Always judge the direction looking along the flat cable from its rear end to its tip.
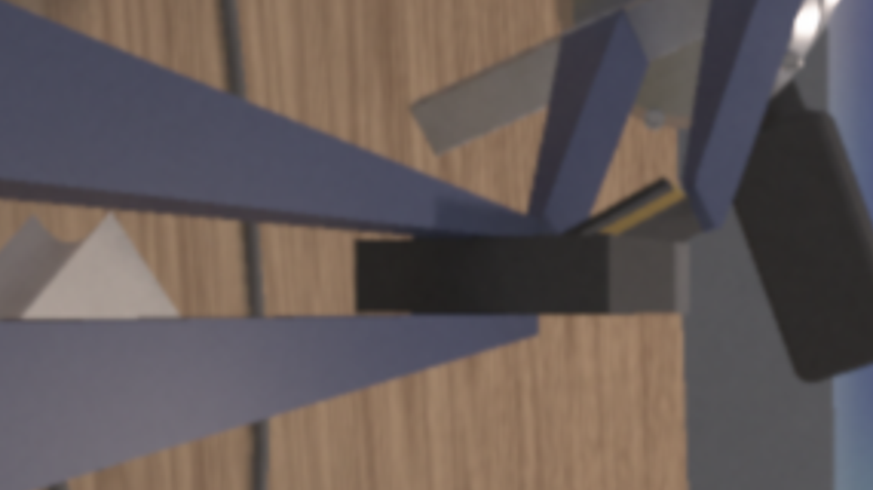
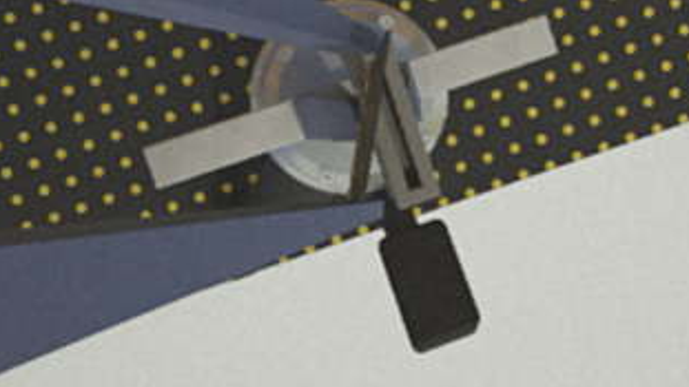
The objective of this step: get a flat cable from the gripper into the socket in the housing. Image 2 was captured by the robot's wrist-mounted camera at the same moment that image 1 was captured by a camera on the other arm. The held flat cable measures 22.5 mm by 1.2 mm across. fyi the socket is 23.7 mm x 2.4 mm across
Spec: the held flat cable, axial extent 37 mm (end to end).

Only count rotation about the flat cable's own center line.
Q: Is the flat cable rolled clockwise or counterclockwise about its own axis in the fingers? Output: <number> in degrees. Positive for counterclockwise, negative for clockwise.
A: -8
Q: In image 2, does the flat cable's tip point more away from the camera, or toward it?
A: away
